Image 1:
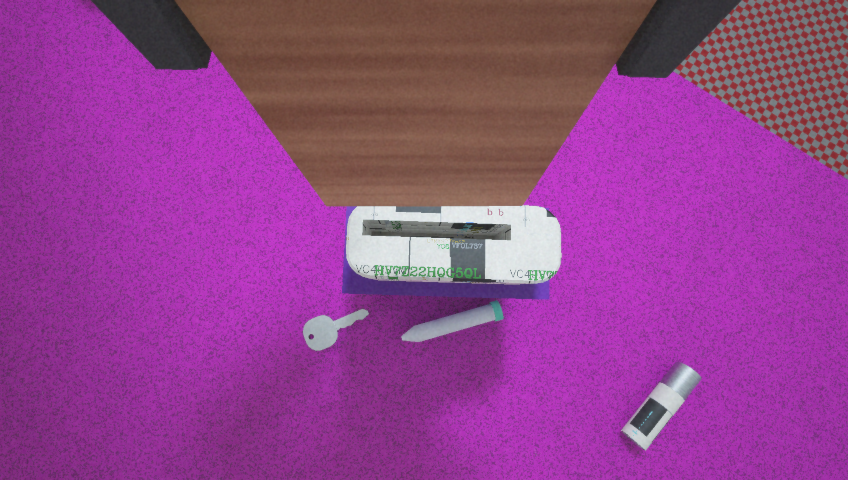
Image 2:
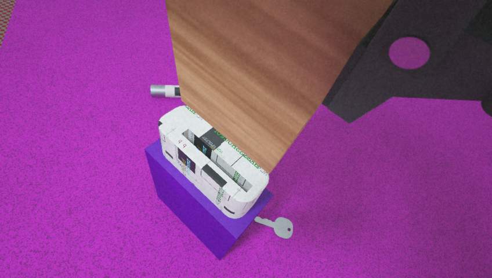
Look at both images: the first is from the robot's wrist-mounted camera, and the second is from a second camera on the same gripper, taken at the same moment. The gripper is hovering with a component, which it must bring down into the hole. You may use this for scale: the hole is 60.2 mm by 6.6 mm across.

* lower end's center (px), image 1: (424,197)
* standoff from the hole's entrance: 41.0 mm
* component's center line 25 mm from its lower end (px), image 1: (422,161)
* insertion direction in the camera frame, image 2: [-0.20, 0.56, 0.81]
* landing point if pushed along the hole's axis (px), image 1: (421,219)
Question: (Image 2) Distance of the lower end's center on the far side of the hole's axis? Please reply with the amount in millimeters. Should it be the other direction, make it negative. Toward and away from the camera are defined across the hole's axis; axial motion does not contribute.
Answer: -6.8
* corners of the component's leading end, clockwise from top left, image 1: (327,188), (521,188), (522,206), (326,206)
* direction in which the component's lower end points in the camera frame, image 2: [-0.14, 0.45, 0.88]
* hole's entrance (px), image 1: (437,229)
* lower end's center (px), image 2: (227,132)
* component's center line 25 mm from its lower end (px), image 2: (231,103)
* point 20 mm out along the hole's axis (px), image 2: (218,142)
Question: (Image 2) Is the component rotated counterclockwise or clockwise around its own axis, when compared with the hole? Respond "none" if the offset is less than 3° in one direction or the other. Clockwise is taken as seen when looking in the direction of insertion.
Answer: none
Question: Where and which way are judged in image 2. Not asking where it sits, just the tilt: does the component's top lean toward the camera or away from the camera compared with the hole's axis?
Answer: toward
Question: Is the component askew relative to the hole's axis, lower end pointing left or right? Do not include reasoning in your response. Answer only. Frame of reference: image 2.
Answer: right
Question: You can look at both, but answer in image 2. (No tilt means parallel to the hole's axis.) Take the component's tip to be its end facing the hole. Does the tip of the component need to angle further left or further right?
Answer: Further left
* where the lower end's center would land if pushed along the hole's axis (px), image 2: (218,168)
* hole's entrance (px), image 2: (215,158)
